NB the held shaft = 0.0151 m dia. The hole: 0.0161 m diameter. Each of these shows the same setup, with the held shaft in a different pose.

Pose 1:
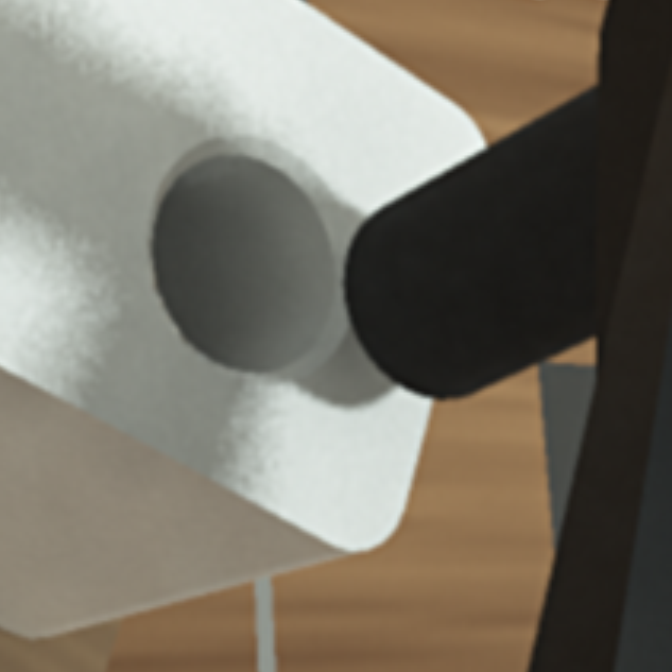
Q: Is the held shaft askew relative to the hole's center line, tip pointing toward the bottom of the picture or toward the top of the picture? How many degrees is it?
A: Down, 5°

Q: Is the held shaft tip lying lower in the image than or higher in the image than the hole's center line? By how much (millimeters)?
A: Lower, 7.1 mm

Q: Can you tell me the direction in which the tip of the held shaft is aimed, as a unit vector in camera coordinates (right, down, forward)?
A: [-0.66, 0.41, 0.64]

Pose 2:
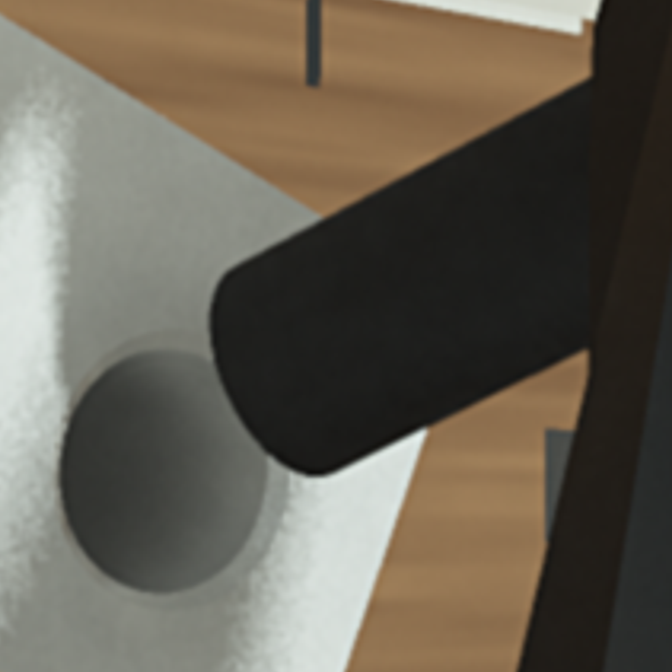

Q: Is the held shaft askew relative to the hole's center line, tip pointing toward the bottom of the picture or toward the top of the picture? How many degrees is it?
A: Down, 15°

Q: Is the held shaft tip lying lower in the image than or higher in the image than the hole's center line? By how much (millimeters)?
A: Higher, 5.3 mm

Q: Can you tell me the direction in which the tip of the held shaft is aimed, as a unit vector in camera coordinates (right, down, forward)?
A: [-0.84, 0.46, 0.30]

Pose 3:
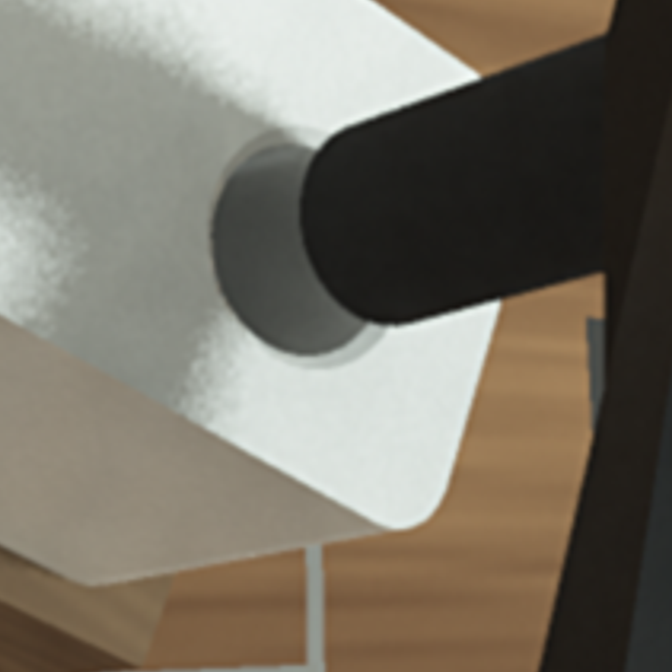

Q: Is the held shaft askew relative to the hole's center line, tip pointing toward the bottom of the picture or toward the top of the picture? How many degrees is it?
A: 0°

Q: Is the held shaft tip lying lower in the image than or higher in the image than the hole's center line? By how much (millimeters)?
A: 0.0 mm

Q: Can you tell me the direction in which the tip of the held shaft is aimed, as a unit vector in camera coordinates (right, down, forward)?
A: [-0.72, 0.29, 0.63]

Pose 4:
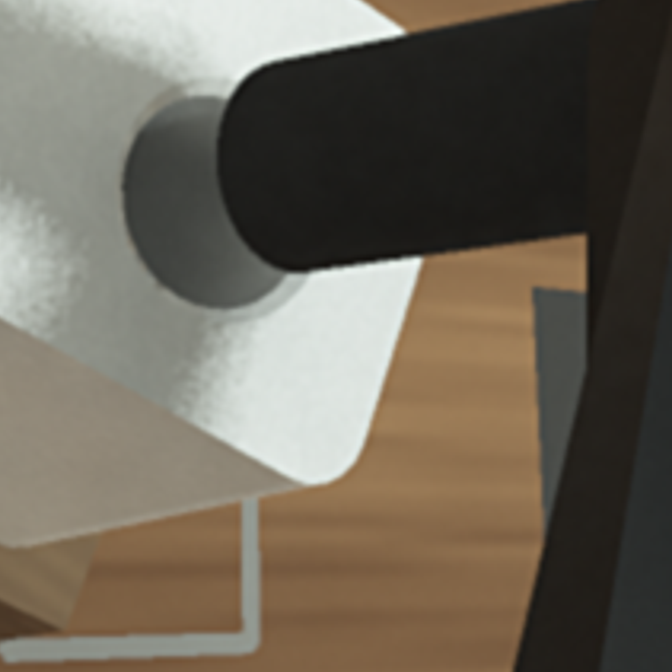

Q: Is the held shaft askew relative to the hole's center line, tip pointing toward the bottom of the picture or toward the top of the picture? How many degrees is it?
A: Up, 7°

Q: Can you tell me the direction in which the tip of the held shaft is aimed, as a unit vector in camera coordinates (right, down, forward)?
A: [-0.83, 0.19, 0.52]
